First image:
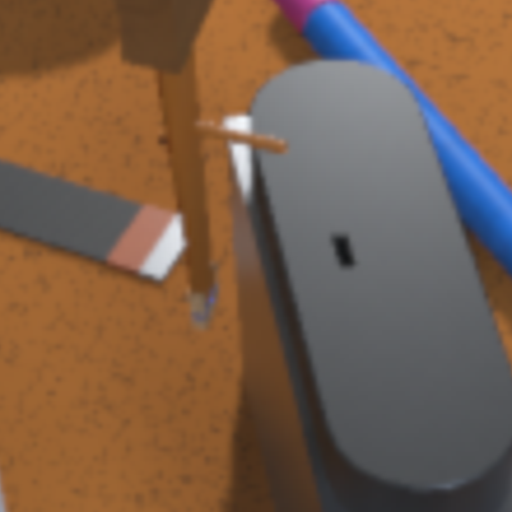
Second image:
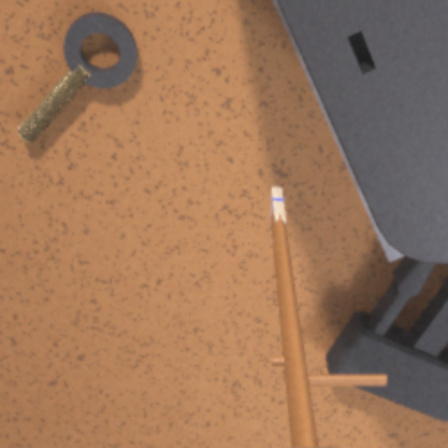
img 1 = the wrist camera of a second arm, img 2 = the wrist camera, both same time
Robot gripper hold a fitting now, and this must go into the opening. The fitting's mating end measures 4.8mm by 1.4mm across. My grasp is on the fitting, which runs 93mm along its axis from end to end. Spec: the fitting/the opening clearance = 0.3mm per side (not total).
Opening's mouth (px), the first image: (343, 251)
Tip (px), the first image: (206, 316)
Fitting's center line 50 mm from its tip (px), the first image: (170, 19)
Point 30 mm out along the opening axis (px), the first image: (342, 64)
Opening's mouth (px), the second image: (361, 52)
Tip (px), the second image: (274, 197)
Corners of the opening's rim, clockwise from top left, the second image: (347, 36), (361, 30), (376, 68), (362, 74)
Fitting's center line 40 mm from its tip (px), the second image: (301, 415)
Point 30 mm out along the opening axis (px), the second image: (393, 157)
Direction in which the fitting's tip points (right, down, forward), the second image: [-0.11, -0.75, 0.65]
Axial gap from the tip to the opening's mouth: 5.3 mm
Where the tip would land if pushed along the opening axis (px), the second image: (273, 179)
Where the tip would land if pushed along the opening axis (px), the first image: (209, 346)
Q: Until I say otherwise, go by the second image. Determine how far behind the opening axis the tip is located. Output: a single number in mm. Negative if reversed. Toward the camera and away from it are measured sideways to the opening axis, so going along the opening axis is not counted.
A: 15.1
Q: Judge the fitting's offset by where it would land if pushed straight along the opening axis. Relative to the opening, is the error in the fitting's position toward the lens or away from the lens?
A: Away from the lens
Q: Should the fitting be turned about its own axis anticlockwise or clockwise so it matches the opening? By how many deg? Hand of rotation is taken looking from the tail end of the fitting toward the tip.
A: Anticlockwise, 28°
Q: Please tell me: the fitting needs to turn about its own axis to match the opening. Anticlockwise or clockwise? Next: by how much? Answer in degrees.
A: Anticlockwise, 28°
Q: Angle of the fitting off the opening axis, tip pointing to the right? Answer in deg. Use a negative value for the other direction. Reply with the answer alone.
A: 0
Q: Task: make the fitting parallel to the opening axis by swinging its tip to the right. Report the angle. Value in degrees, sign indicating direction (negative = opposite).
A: 0
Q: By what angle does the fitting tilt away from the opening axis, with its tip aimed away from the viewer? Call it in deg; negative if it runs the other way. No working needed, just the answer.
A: -8
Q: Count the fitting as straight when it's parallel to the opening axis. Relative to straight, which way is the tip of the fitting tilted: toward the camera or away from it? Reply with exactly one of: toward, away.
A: toward
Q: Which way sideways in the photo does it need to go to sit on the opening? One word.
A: right
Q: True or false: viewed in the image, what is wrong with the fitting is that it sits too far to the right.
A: False
